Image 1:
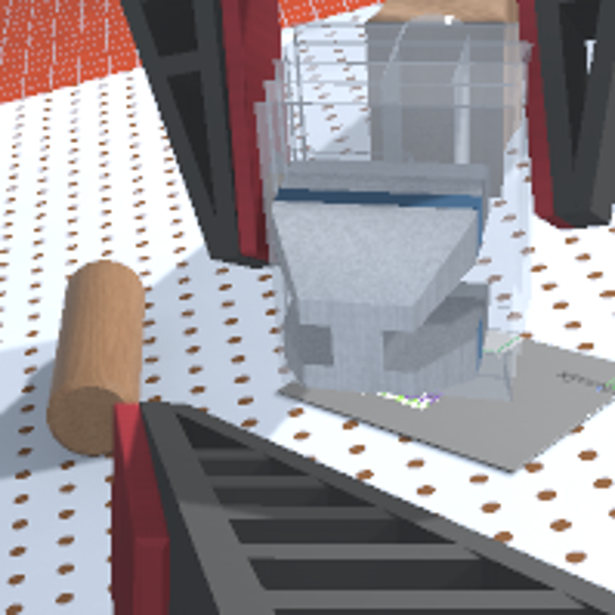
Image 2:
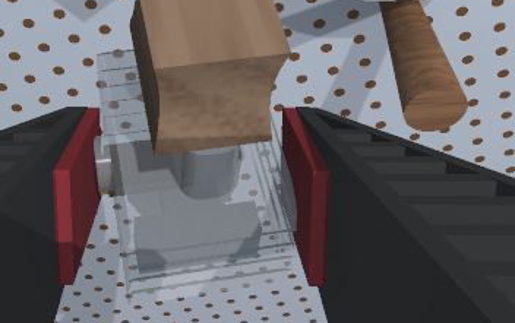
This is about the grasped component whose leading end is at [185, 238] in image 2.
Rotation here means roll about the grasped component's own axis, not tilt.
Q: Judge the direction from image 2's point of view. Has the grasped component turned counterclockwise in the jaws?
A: yes
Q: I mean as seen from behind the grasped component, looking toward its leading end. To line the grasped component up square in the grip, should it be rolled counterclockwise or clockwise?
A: clockwise
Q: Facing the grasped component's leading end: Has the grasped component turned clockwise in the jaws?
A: yes
